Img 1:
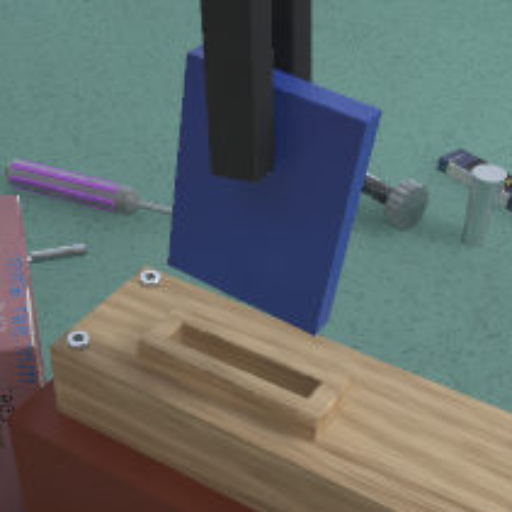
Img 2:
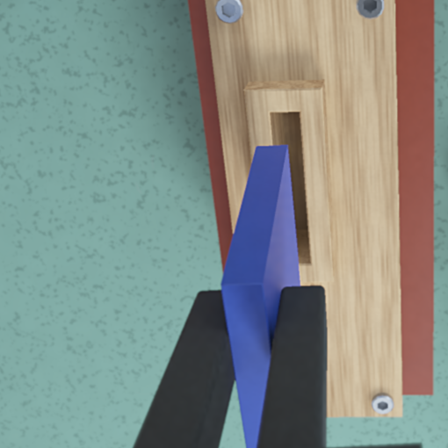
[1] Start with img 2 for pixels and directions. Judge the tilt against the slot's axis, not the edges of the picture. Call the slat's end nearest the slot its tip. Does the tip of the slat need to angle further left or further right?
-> Further right

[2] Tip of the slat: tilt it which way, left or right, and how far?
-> 4° to the right

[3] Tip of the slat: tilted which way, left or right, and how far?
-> 4° to the left

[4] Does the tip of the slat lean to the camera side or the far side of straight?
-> It leans to the camera side, by 4°.

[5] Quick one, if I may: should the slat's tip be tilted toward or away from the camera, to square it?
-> Away

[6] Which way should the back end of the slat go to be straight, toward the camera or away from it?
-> Toward the camera, by 4°.
